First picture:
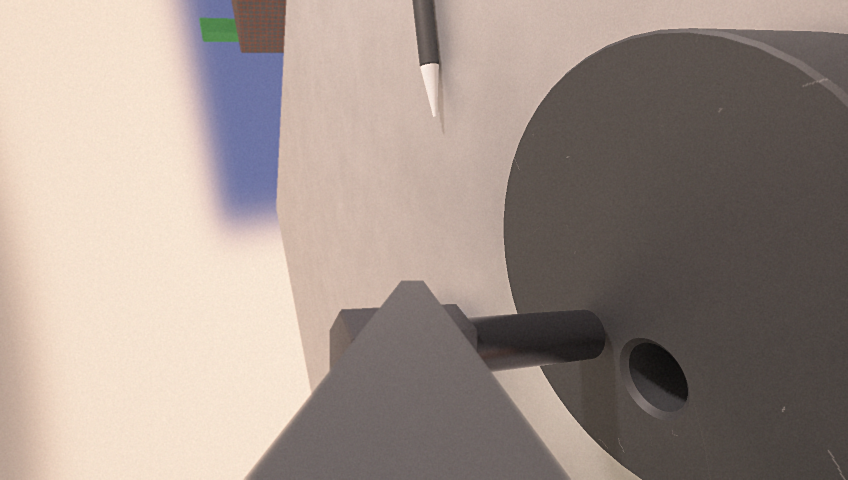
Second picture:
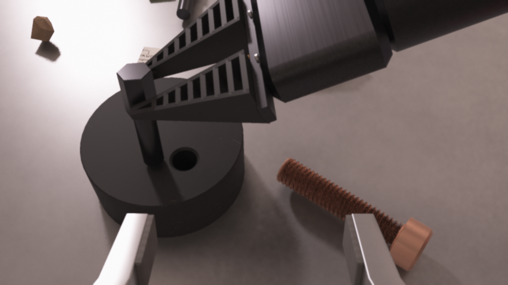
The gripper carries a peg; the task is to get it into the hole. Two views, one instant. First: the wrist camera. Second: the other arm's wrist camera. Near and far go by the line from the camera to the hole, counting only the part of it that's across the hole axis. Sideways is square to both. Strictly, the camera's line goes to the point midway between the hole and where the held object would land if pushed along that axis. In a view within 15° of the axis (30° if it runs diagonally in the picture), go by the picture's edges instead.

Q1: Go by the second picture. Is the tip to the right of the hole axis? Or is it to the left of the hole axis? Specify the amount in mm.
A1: Left, 18.9 mm

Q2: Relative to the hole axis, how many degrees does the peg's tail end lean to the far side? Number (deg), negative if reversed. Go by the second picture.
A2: 11

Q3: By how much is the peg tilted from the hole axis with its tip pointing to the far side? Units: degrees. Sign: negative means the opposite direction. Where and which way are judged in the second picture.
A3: -11
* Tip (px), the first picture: x=586, y=334
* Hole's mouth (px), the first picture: x=651, y=378
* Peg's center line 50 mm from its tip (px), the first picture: x=420, y=350
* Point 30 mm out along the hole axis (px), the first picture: x=549, y=415
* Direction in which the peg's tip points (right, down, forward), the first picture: [0.90, 0.02, 0.44]
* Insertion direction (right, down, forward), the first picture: [0.92, -0.16, 0.37]
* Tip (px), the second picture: x=153, y=158
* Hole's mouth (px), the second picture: x=184, y=159
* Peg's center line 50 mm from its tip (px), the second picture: x=139, y=97
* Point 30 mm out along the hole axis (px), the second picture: x=178, y=131
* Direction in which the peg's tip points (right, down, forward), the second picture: [0.03, 0.73, 0.68]
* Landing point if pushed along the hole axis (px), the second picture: x=154, y=161
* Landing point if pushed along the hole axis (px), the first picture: x=594, y=331

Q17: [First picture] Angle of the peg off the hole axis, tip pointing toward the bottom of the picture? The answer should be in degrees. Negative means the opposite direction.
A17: 7
